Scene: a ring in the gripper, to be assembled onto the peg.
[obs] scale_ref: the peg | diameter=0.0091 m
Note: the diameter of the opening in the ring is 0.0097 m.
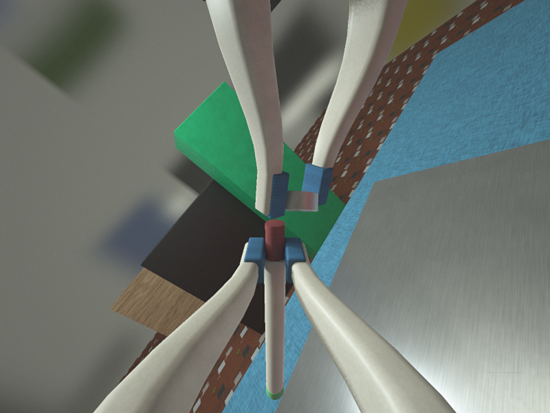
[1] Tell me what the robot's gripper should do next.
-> Tilt the ring's rear end 20 degrees toward the camera, pivoting on its leading end. Move the ring 9 mm left and 3 mm toward the camera. Then slide it straight on.
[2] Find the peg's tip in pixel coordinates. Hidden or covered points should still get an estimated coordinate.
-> (275, 223)
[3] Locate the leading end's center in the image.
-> (295, 210)
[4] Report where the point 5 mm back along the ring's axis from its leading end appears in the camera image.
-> (295, 199)
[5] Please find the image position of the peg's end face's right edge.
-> (284, 223)
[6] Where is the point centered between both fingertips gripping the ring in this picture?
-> (293, 206)
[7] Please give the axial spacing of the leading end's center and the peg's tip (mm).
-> 5 mm
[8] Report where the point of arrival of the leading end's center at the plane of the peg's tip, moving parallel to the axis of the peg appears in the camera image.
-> (295, 220)
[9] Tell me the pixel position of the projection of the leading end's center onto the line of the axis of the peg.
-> (275, 212)
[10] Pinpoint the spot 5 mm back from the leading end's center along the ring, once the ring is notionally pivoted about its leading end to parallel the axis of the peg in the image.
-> (295, 200)
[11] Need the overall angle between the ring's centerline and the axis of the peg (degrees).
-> 20 degrees
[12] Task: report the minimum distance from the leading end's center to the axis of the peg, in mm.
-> 10 mm
